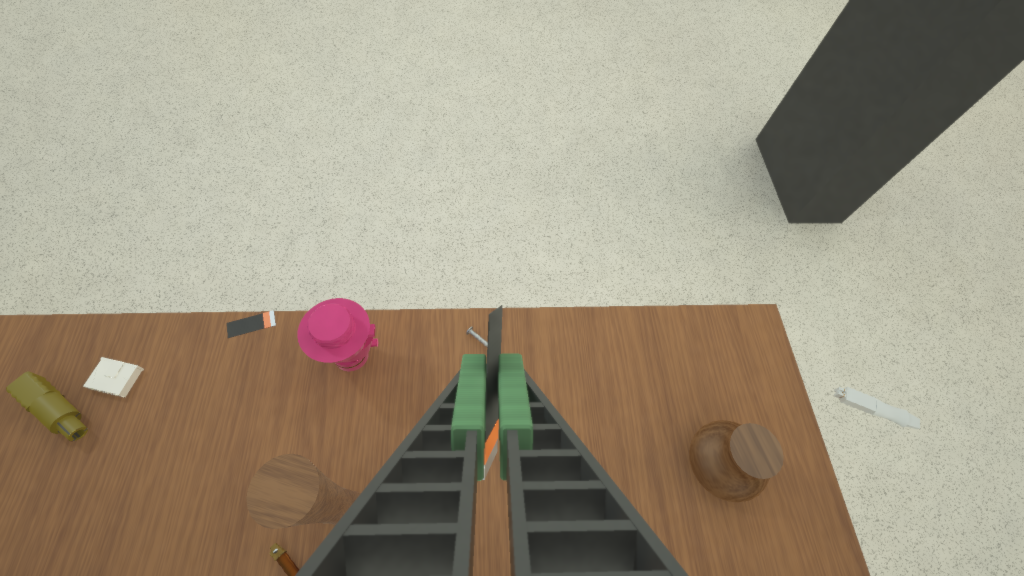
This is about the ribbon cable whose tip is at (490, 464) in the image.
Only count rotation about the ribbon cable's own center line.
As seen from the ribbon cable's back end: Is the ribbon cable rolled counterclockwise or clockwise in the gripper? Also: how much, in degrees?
12 degrees clockwise

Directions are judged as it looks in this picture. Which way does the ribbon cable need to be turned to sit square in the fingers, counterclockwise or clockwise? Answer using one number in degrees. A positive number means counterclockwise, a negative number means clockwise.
+12
